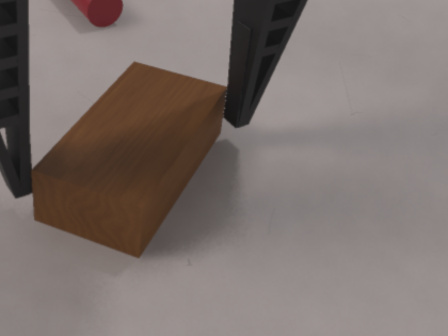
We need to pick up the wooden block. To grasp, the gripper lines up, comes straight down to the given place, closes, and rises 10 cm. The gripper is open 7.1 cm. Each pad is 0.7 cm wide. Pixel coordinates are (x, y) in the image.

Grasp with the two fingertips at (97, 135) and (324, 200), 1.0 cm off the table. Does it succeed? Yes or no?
No
